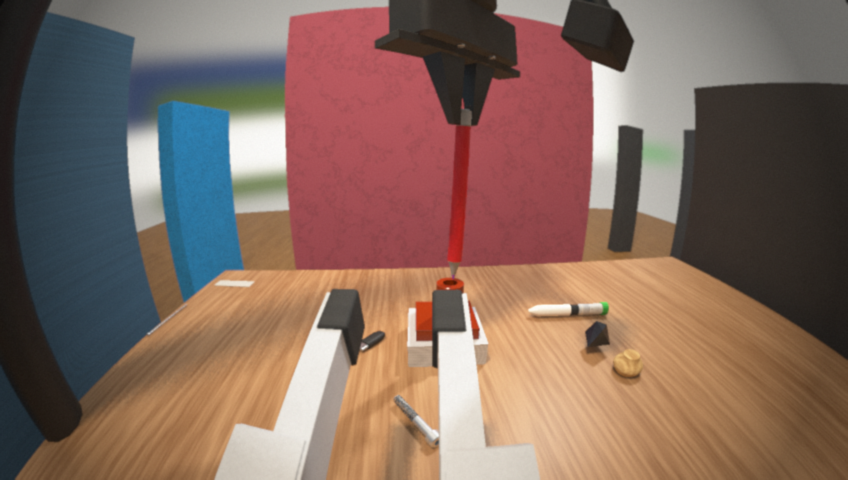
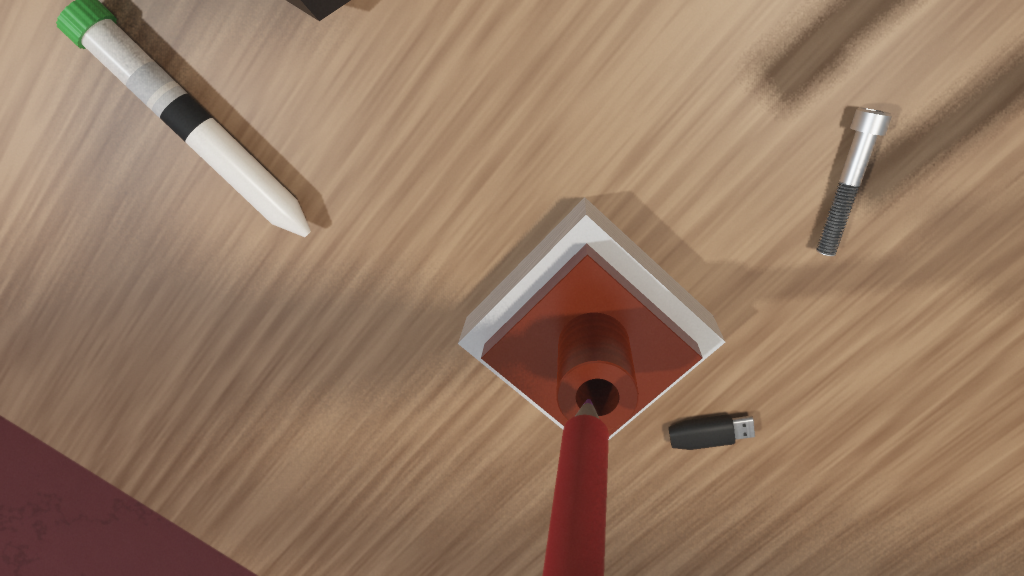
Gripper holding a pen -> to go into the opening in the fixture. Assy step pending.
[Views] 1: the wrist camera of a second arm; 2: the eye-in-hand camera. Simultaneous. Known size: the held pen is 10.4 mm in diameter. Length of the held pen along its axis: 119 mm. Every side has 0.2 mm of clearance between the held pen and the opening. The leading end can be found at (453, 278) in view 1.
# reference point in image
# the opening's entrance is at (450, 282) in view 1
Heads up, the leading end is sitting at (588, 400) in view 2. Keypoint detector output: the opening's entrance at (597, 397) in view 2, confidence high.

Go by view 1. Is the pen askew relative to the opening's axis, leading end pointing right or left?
Left
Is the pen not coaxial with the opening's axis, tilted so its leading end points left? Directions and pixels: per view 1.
Yes
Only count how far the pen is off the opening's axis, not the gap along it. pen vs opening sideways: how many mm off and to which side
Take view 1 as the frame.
1.9 mm, right
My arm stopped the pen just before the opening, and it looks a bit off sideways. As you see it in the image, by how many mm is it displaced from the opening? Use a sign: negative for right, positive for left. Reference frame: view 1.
-1.9 mm
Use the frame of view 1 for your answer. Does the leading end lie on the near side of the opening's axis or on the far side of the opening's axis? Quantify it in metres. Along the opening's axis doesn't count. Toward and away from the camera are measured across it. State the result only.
Far side, 0.0014 m
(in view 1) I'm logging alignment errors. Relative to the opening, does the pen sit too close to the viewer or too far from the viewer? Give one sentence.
It sits too far from the viewer.
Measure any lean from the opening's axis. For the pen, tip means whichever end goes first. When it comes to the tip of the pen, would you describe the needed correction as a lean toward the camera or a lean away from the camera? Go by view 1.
Away
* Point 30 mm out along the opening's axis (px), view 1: (451, 242)
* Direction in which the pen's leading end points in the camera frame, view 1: [-0.05, 0.97, 0.24]
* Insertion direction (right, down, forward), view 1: [0.00, 0.96, 0.29]
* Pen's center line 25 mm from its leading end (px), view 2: (583, 464)
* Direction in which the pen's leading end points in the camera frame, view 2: [0.14, -0.38, 0.92]
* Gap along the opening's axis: 0.0025 m
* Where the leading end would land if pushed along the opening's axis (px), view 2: (588, 395)
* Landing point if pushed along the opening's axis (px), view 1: (452, 282)
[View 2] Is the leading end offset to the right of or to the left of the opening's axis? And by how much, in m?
Left, 0.0022 m
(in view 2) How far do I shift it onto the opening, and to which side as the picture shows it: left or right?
2.2 mm to the right
